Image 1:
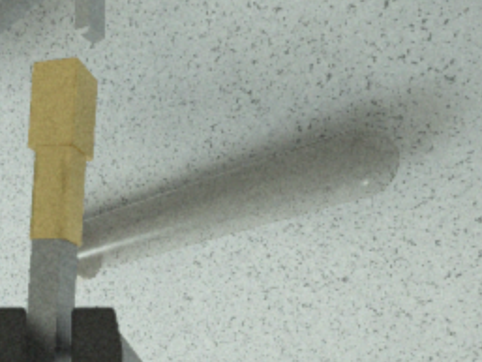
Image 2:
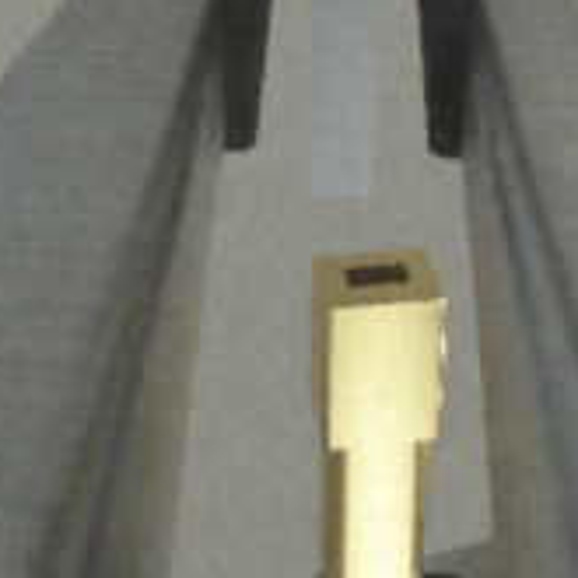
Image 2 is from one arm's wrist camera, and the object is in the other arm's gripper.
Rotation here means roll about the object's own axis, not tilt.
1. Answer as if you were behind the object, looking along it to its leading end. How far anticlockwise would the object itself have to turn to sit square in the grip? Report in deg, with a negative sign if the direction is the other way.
-22
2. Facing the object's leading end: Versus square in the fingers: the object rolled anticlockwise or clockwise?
clockwise
